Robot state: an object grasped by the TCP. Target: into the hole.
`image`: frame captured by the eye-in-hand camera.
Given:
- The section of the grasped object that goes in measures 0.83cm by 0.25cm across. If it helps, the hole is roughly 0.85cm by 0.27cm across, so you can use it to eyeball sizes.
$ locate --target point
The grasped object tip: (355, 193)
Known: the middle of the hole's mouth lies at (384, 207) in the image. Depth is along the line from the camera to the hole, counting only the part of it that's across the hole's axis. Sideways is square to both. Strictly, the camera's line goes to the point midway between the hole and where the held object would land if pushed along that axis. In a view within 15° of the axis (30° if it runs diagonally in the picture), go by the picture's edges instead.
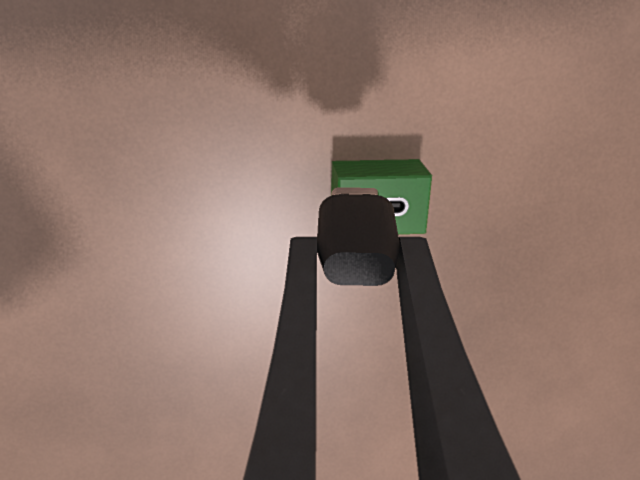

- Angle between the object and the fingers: 11.5°
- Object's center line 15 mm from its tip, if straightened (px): (371, 230)
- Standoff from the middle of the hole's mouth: 9.6 mm

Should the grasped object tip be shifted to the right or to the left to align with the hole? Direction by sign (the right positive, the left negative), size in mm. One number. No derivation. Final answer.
3.7

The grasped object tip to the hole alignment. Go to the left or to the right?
Right

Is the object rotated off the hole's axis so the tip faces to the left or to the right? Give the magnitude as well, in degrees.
Right, 8.6°

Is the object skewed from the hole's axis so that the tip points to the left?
No

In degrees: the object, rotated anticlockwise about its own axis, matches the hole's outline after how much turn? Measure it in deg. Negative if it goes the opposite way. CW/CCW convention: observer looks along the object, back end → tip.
-1.2
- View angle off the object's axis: 25.2°

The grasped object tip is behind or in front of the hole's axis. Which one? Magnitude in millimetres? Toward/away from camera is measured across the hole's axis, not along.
In front, 9.7 mm

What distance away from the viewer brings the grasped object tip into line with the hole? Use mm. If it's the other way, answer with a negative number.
9.7
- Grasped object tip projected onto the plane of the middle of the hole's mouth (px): (346, 174)
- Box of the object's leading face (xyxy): [331, 186, 378, 200]
